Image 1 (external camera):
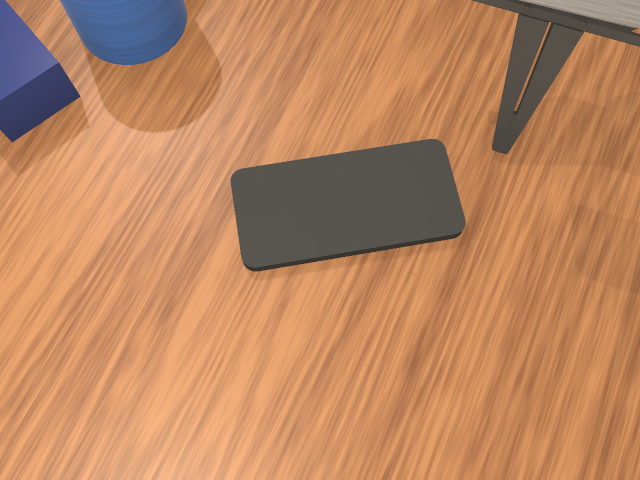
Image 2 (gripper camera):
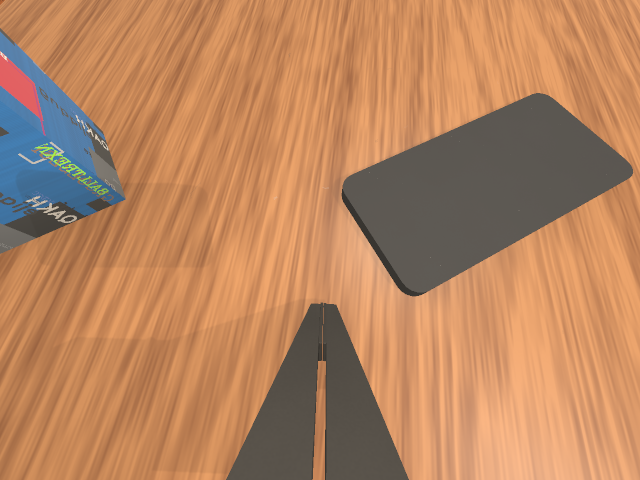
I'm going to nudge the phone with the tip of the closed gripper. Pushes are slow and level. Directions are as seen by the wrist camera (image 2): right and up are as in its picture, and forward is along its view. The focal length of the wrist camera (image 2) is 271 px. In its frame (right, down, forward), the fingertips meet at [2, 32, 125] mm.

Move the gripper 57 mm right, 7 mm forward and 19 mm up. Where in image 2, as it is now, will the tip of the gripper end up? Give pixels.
[440, 268]

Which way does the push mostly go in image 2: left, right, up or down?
right

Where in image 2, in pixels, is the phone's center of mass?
[484, 181]

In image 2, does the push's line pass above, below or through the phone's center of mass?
Below it

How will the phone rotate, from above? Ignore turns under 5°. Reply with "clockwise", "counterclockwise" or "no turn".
counterclockwise

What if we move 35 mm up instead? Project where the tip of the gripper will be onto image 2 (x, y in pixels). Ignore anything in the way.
[323, 233]

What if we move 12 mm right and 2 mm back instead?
[350, 311]

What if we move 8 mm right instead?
[341, 310]

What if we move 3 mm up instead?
[323, 303]

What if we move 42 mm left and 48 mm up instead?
[231, 206]

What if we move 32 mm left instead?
[254, 310]
